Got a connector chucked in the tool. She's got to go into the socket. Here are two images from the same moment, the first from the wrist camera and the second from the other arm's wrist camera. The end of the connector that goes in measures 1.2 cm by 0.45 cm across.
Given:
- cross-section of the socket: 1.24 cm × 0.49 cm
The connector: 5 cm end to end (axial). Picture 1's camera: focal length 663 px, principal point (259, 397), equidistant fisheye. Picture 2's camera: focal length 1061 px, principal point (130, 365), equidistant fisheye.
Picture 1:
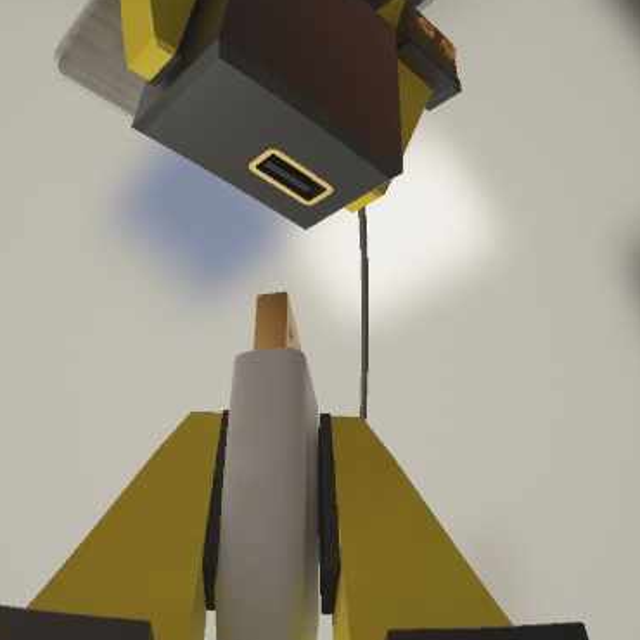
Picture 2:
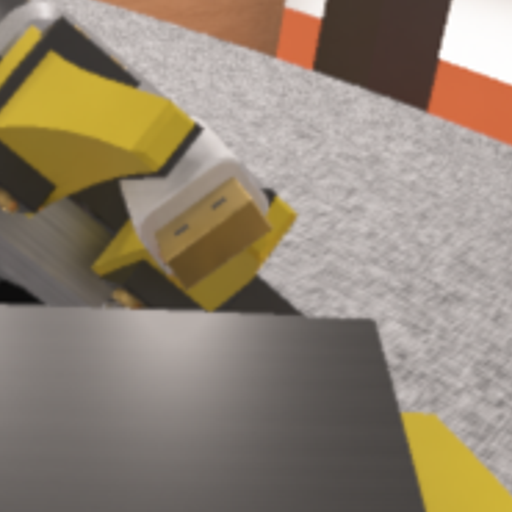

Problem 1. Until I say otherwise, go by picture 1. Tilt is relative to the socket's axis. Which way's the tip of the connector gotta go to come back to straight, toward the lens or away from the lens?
Toward

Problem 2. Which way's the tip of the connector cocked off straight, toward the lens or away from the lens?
Away

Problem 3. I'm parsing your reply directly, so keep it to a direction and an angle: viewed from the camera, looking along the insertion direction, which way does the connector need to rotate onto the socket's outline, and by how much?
counterclockwise 37.3°

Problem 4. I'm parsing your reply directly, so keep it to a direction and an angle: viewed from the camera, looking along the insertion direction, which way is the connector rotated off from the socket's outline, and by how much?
clockwise 37.3°

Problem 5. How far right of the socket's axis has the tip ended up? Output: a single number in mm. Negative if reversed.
0.3

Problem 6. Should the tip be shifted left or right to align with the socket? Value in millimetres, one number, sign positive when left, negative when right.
0.3

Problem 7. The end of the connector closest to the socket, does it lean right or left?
It leans left.

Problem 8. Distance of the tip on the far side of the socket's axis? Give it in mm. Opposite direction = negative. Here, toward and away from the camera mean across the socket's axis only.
1.7

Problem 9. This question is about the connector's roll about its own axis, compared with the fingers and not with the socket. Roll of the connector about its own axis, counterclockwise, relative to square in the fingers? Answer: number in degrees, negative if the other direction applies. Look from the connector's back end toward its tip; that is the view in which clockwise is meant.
12.0
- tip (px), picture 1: (279, 320)
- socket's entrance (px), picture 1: (291, 178)
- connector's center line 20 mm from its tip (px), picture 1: (276, 431)
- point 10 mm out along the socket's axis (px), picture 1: (287, 223)
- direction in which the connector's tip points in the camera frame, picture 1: [0.04, -0.79, 0.61]
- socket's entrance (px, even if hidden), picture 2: (213, 401)
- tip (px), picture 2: (219, 245)
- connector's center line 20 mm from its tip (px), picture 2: (194, 202)
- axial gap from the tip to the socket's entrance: 27.2 mm
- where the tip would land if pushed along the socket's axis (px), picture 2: (229, 391)
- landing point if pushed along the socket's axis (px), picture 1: (292, 184)
